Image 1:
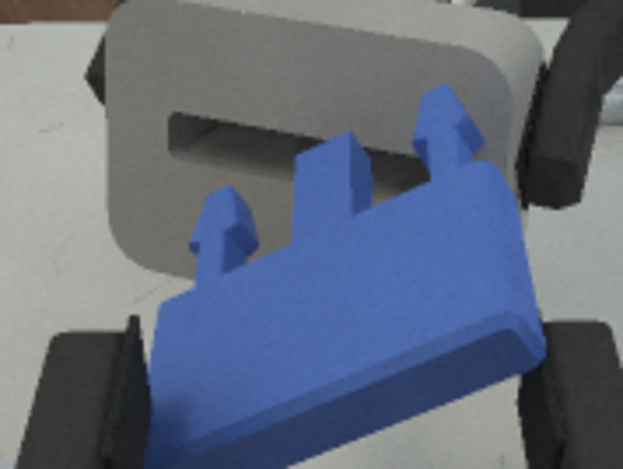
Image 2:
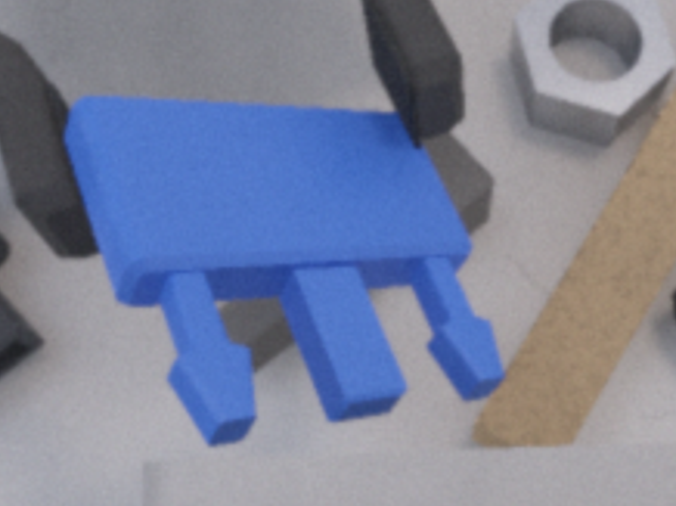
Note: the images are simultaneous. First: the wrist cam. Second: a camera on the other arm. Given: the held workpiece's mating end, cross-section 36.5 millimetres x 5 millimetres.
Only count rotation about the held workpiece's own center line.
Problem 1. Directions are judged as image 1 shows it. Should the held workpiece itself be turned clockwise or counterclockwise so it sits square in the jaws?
Clockwise

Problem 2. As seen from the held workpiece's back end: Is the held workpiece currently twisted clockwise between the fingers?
No

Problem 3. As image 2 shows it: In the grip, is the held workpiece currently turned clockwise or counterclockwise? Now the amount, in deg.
Clockwise, 30 degrees
